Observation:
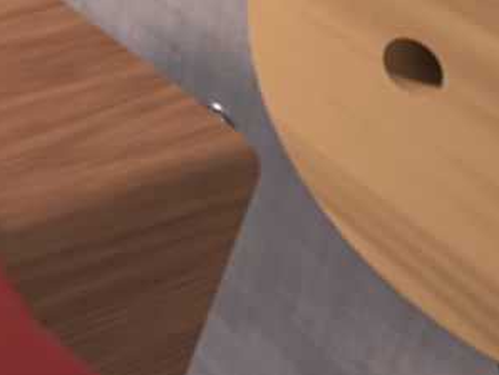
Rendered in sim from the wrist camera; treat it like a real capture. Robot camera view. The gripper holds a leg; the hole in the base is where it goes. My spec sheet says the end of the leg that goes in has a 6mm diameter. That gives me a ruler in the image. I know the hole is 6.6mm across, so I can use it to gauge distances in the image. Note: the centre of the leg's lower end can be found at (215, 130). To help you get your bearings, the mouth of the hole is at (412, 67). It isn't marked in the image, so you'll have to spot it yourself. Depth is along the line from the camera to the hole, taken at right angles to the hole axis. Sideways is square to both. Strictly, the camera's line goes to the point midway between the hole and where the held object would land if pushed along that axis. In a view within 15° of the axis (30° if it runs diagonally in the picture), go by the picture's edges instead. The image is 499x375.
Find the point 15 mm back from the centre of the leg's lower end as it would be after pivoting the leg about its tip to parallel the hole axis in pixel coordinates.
(93, 162)
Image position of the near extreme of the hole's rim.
(438, 60)
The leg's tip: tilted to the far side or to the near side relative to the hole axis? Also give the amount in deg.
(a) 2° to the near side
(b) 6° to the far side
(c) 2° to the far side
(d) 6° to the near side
b
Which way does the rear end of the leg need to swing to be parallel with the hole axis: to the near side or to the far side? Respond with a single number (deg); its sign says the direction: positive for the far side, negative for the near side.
6
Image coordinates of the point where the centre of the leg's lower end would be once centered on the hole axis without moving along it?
(204, 121)
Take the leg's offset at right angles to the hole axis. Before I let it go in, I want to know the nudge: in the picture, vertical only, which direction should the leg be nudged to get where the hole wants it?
Up
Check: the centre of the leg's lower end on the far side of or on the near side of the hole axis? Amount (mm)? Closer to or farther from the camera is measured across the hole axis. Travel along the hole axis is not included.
near side, 1 mm
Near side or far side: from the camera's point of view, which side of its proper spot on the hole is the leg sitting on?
Near side
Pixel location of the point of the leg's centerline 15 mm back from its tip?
(105, 165)
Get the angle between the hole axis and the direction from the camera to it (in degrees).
39°
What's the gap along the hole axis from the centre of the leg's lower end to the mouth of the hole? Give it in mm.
30 mm
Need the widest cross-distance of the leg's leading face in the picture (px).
65 px
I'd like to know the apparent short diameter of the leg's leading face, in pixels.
43 px
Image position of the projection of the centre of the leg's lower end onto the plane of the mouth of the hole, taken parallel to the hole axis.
(425, 74)
